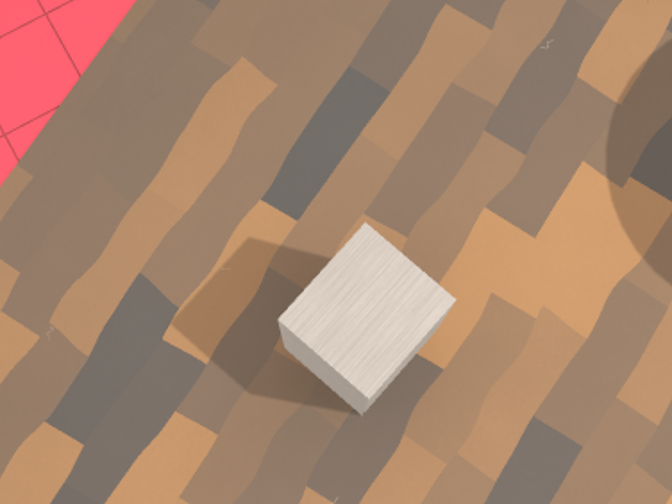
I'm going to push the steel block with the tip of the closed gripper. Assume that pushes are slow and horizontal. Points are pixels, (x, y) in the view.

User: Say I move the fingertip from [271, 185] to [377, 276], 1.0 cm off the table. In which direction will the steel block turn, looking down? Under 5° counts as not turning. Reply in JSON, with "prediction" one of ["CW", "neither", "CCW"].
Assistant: {"prediction": "CW"}
